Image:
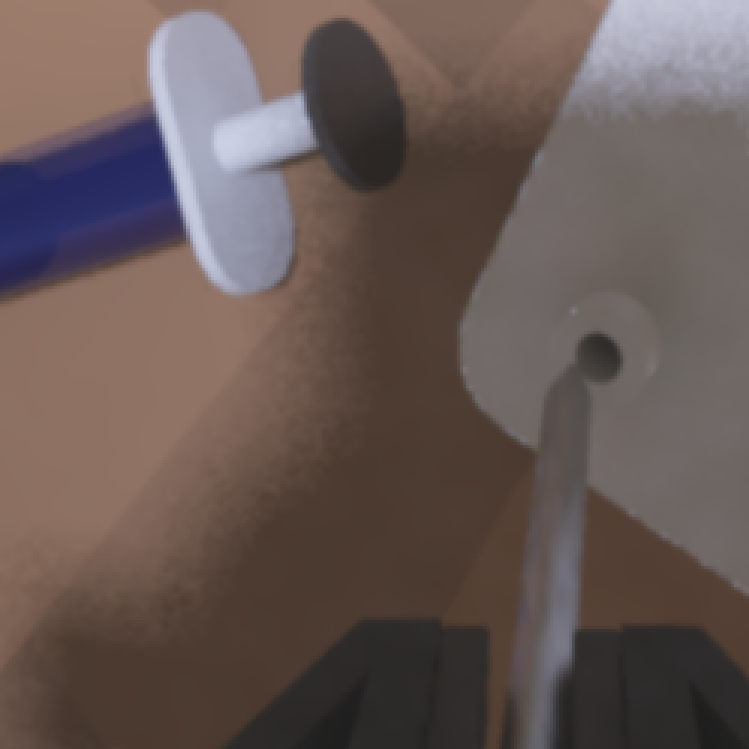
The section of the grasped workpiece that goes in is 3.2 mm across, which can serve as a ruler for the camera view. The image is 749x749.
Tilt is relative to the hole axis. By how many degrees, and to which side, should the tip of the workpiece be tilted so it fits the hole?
14° to the right
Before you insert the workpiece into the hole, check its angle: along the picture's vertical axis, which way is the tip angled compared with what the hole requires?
Up
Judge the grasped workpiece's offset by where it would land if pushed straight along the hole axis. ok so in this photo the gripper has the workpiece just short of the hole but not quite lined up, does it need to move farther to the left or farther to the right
farther to the right
